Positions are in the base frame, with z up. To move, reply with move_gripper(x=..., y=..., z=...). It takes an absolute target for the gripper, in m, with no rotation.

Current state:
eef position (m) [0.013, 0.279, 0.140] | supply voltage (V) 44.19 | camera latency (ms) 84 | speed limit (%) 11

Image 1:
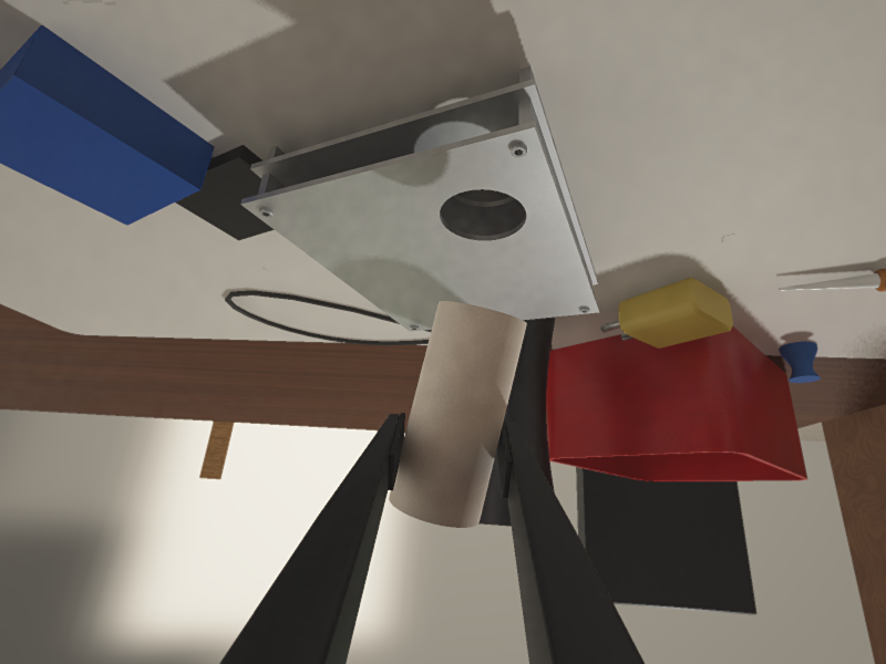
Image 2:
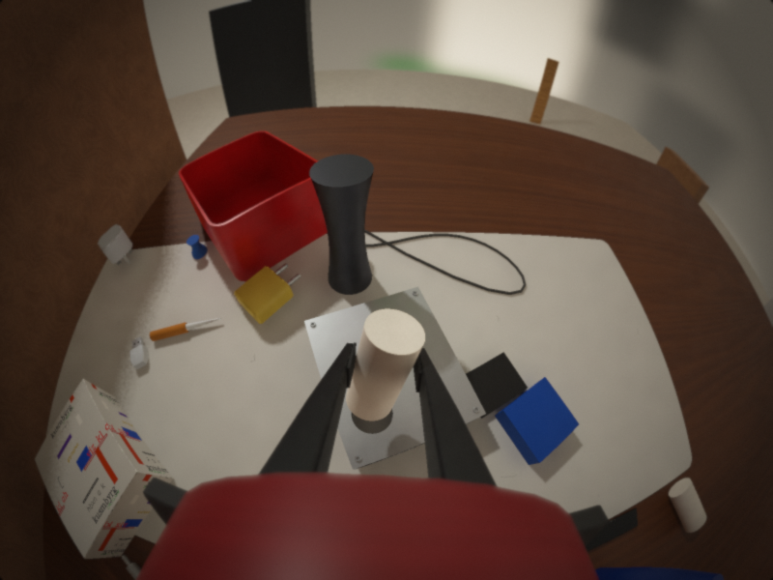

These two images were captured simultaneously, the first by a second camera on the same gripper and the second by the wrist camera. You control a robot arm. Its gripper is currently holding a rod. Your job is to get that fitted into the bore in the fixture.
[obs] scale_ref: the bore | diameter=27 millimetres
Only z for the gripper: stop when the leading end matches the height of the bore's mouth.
move_gripper(x=0.013, y=0.279, z=0.108)
